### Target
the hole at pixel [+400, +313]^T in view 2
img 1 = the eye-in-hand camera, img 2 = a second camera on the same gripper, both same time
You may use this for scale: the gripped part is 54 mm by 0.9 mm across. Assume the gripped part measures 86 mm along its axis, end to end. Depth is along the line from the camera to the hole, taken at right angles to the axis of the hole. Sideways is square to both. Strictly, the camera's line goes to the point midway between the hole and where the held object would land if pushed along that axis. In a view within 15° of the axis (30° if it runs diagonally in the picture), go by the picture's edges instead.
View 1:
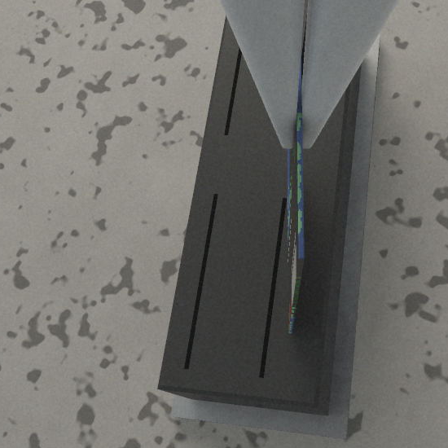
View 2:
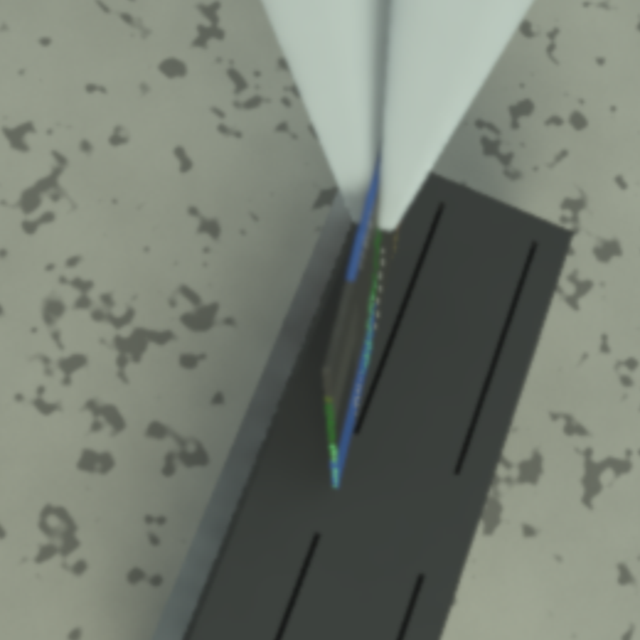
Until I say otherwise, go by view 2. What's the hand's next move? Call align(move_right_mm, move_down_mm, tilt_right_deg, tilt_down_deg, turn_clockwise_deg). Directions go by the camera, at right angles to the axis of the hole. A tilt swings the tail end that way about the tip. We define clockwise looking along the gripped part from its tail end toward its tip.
align(7.7, -10.2, 8, 4, 7)

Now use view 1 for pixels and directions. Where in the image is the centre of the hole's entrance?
[273, 283]

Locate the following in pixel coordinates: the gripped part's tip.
[289, 242]

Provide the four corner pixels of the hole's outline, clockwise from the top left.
[282, 200], [286, 201], [264, 374], [259, 373]

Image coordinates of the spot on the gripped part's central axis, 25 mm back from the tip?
[291, 216]

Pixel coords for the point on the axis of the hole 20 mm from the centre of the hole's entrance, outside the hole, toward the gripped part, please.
[261, 264]

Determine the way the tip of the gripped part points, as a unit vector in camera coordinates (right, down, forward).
[-0.01, 0.32, 0.95]

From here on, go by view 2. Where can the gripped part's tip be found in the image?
[366, 358]

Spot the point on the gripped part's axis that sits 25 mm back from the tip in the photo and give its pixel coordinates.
[369, 319]

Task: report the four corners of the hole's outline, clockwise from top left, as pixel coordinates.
[438, 205], [444, 207], [360, 430], [354, 428]

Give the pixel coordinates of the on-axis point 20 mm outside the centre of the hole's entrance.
[421, 287]

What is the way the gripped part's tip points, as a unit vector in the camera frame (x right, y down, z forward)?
[-0.01, 0.32, 0.95]

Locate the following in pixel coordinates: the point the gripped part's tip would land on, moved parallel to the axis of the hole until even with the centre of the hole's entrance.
[364, 360]

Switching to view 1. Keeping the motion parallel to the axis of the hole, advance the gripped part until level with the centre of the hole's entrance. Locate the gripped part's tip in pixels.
[290, 244]
